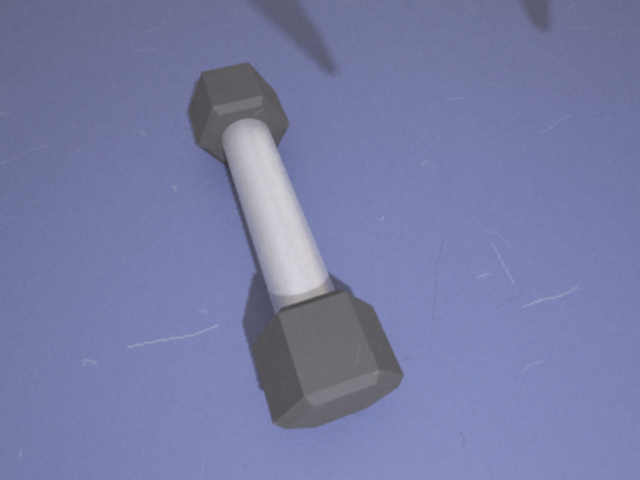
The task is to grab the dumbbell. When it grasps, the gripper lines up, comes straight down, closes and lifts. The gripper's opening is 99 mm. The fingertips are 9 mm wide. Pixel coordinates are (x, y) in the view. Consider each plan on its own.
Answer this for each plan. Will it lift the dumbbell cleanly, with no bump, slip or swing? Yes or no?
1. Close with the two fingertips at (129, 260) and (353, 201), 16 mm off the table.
Yes
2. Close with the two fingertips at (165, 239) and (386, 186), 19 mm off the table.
Yes
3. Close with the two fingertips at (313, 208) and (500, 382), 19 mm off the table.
No
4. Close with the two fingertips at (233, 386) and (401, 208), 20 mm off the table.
No
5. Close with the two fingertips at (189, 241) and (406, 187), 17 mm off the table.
Yes
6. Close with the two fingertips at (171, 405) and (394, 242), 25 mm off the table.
No
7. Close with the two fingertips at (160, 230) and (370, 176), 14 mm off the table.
Yes
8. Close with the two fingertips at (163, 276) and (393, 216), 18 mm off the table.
Yes
